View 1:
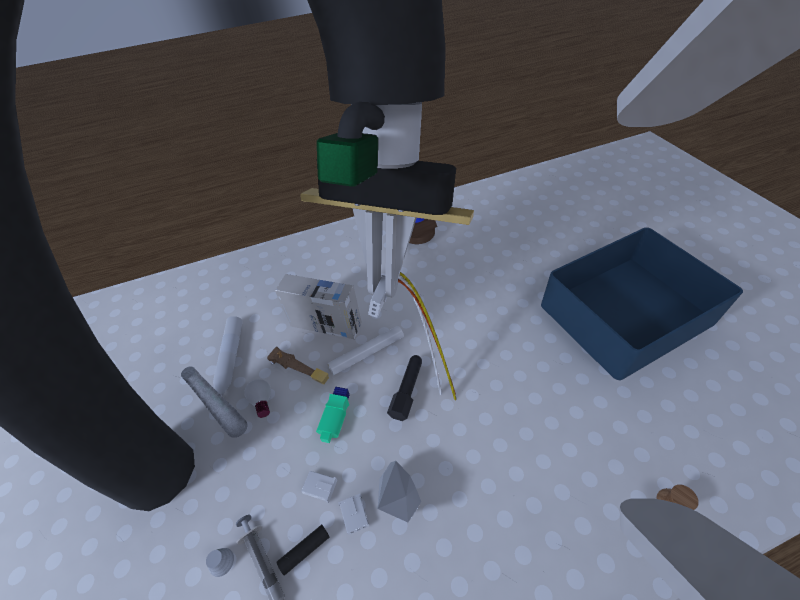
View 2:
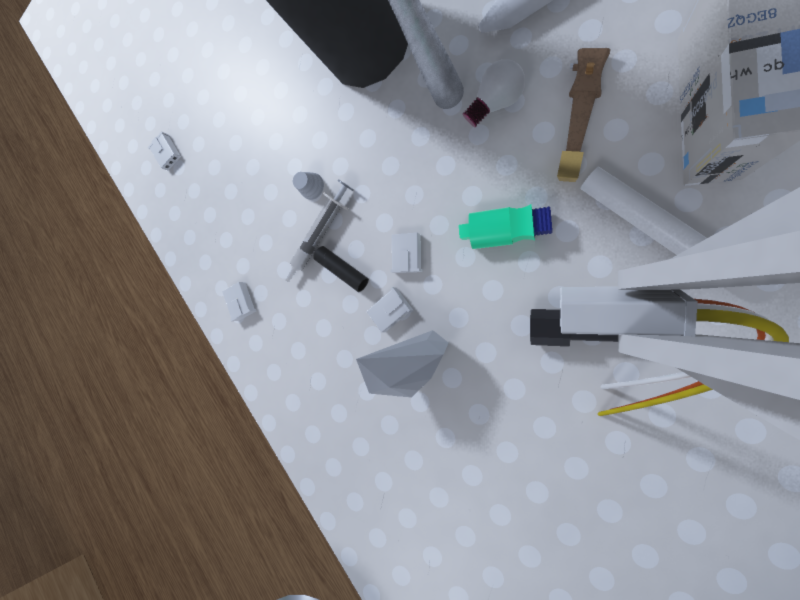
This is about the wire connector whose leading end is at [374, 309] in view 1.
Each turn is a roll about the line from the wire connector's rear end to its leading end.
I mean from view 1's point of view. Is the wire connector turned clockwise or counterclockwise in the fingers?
clockwise
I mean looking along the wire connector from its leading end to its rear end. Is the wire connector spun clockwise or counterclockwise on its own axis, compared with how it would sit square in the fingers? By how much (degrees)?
13 deg clockwise
